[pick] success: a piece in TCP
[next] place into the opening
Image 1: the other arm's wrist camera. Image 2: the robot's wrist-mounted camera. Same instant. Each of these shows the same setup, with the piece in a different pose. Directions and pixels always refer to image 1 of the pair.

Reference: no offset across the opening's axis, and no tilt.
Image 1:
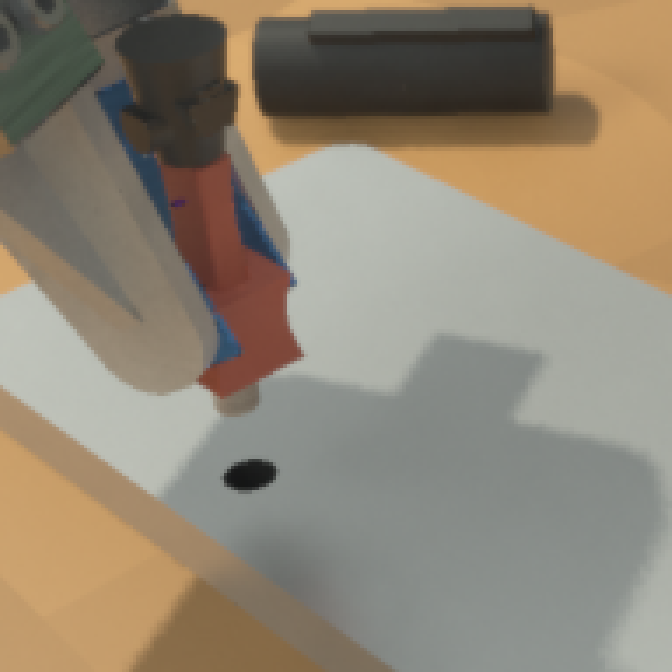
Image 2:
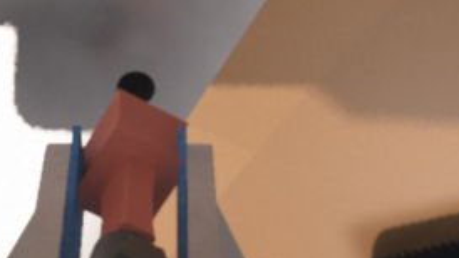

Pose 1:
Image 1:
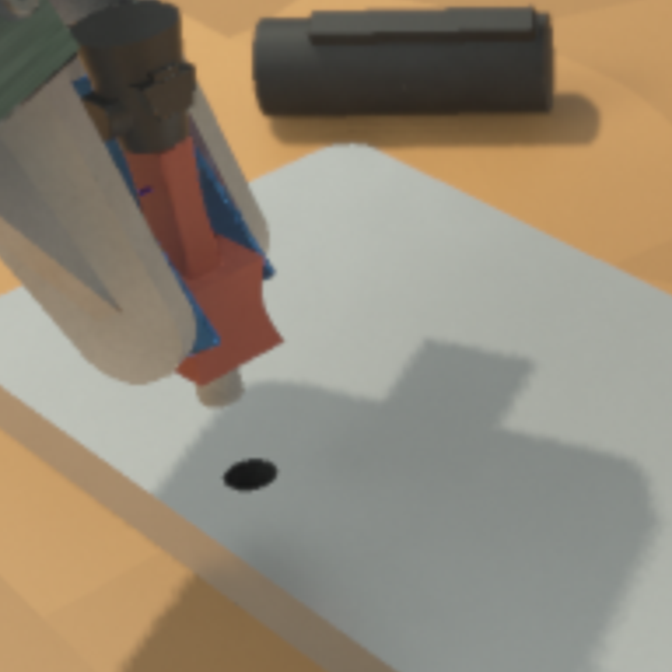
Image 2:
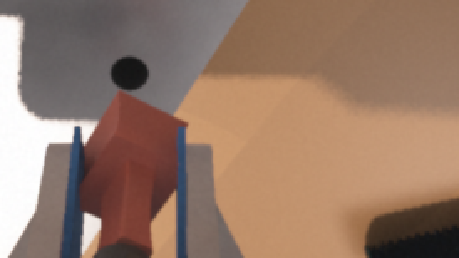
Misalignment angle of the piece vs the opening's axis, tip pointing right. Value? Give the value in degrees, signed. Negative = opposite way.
+3
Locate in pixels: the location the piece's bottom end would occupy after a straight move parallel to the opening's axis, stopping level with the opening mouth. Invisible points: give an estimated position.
(237, 479)
